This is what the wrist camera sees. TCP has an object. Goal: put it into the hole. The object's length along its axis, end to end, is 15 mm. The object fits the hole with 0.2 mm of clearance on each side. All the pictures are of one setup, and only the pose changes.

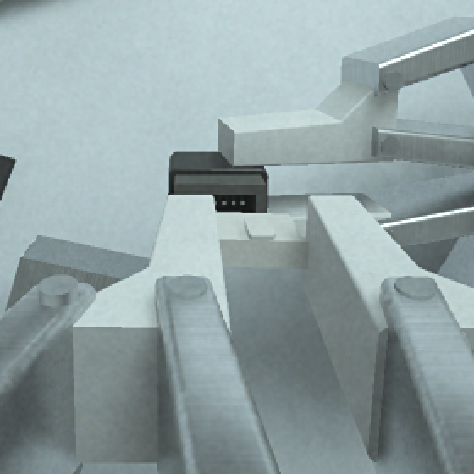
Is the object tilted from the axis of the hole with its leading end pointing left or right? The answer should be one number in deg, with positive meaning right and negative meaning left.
0
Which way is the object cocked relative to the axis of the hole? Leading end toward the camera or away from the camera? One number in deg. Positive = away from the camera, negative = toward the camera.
0
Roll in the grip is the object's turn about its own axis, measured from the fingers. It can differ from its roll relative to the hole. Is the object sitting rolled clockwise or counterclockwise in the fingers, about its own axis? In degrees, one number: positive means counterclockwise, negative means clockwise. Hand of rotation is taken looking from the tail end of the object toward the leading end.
-1
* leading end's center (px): (251, 223)
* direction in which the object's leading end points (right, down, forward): [-0.02, -0.13, 0.99]

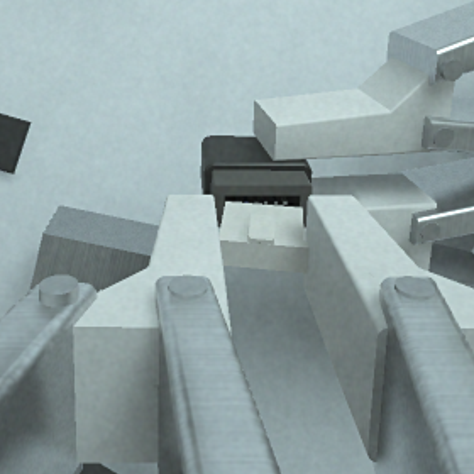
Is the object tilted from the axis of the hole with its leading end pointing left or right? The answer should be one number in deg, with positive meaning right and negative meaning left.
9
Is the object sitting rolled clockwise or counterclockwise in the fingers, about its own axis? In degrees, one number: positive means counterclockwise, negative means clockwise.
0
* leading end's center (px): (263, 214)
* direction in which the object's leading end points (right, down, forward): [0.15, -0.28, 0.95]

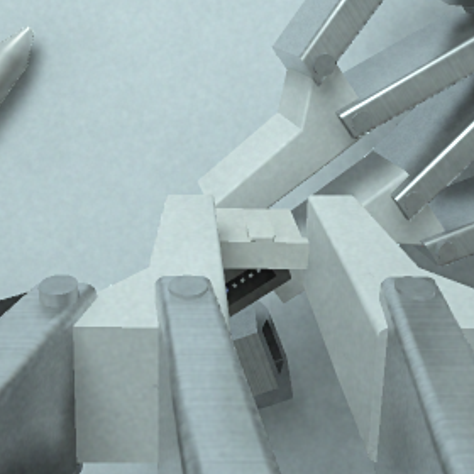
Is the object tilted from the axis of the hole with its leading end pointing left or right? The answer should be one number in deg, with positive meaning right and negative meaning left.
1
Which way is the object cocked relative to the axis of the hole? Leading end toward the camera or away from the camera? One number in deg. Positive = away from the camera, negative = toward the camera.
3
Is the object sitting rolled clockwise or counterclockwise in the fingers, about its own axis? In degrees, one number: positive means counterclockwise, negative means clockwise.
-1
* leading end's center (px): (251, 218)
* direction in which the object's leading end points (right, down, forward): [-0.02, -0.20, 0.98]

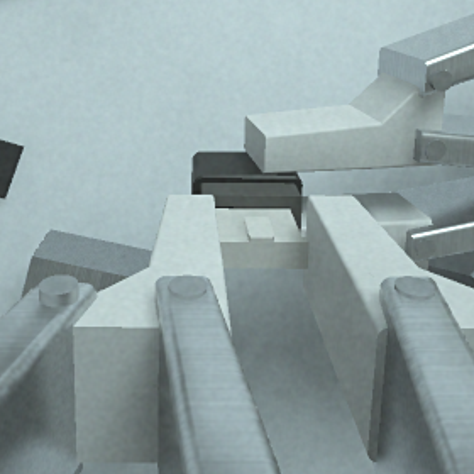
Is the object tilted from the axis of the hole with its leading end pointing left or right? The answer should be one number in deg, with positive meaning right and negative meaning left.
0
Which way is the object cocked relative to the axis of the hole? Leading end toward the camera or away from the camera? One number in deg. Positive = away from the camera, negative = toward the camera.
0
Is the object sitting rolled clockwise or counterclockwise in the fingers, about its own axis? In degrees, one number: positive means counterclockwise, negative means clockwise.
0
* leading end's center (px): (251, 218)
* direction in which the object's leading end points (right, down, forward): [-0.02, -0.20, 0.98]

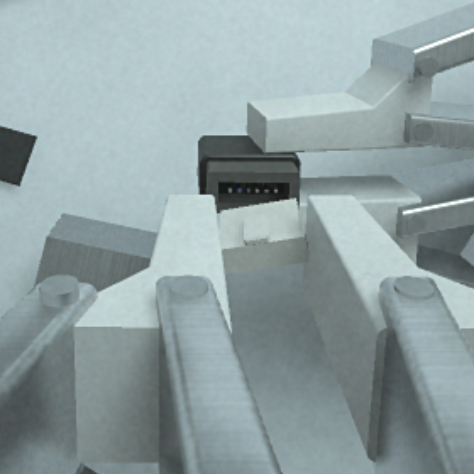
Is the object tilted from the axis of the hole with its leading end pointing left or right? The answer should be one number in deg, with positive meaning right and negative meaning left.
8
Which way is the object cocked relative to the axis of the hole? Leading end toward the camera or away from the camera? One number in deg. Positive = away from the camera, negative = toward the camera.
-3
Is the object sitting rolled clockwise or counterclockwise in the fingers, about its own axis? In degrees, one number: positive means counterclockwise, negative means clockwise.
14
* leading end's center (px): (260, 213)
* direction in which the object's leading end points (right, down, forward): [0.10, -0.28, 0.95]

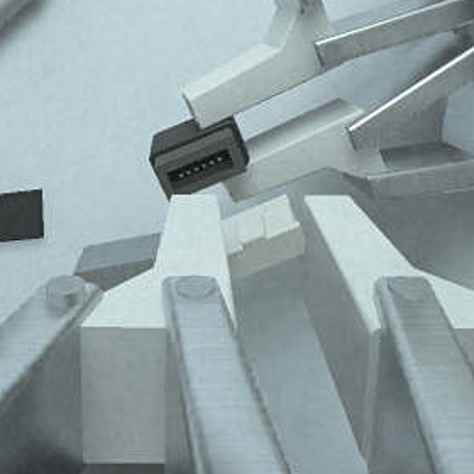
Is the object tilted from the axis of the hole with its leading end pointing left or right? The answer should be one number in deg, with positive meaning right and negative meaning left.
3
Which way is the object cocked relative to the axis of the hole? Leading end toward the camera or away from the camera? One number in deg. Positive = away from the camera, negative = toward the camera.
-1
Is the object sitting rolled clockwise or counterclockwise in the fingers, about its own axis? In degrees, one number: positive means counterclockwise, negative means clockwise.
26
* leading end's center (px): (255, 217)
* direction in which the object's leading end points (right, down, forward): [0.04, -0.23, 0.97]

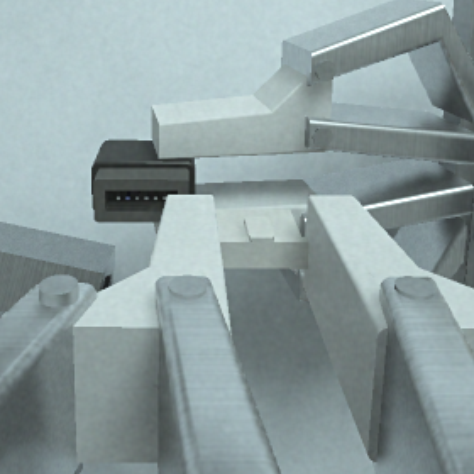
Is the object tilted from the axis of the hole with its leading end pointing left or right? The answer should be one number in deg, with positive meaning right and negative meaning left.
0
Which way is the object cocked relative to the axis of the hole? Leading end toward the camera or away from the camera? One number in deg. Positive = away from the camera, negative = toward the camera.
0
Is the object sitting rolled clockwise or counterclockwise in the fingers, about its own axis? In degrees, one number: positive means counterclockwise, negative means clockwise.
0
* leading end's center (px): (251, 218)
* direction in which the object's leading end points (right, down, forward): [-0.02, -0.20, 0.98]

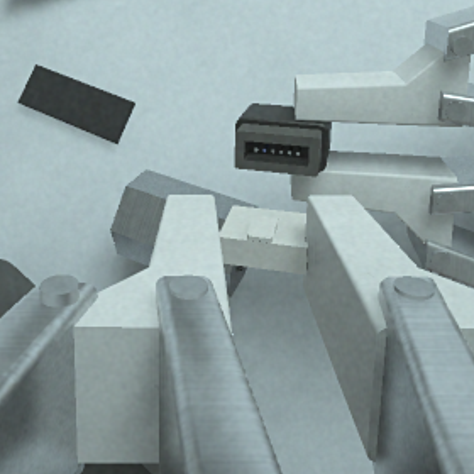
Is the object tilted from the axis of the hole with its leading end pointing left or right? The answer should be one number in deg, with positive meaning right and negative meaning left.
-1
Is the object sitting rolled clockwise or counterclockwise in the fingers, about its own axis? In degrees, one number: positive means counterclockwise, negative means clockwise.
0
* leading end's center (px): (270, 219)
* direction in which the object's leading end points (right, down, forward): [0.25, -0.20, 0.95]
